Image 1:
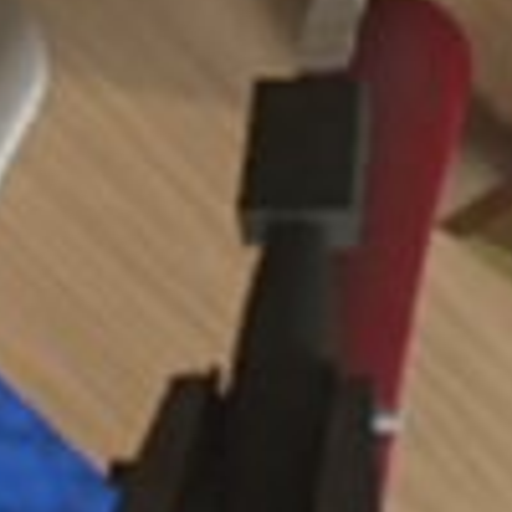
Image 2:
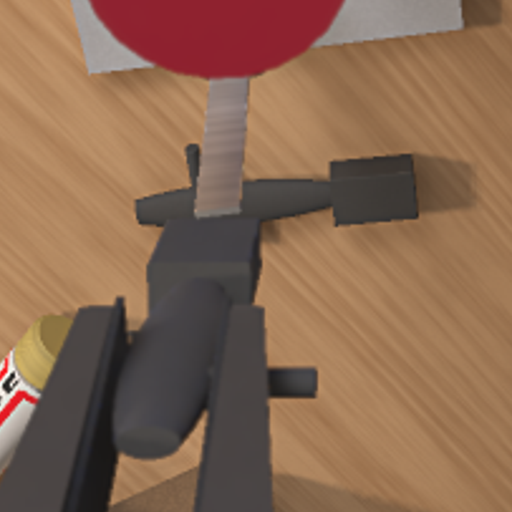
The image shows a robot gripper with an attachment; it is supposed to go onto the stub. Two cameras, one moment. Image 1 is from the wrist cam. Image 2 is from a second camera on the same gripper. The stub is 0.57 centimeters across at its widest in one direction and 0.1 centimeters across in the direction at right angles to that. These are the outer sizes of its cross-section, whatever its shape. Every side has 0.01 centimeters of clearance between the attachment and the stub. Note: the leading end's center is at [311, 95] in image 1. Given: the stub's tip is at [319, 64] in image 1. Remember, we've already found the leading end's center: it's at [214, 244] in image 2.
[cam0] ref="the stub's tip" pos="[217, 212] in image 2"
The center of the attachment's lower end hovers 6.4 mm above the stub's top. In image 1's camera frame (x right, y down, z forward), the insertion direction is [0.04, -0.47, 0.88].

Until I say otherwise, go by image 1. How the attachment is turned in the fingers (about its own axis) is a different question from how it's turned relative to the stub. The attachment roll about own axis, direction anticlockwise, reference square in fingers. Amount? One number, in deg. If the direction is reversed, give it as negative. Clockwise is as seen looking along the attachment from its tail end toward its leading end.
0.1
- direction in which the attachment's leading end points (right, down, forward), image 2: [-0.01, -0.14, 0.99]
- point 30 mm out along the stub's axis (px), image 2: [201, 382]
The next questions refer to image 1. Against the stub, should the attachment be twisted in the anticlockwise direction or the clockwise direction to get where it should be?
anticlockwise
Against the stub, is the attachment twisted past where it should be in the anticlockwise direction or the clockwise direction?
clockwise
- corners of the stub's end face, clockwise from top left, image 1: [292, 62], [345, 58], [347, 66], [294, 70]
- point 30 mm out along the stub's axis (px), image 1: [274, 231]
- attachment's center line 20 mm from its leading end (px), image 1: [293, 260]
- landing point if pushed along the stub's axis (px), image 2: [217, 212]
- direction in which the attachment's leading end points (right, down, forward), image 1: [0.01, -0.75, 0.66]
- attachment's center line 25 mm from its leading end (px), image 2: [189, 318]
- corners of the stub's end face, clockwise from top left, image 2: [194, 211], [239, 206], [240, 212], [195, 217]
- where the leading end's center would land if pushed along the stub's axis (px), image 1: [320, 63]
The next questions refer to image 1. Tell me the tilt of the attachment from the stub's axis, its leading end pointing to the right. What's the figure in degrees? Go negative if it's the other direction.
-7.2
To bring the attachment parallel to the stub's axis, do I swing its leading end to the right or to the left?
right
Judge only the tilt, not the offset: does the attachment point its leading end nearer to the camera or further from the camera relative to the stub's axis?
nearer
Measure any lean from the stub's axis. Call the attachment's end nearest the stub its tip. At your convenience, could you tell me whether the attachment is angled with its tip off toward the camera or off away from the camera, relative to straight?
Toward
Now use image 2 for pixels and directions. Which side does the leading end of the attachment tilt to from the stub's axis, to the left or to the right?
right
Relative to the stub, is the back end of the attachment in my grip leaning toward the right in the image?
No
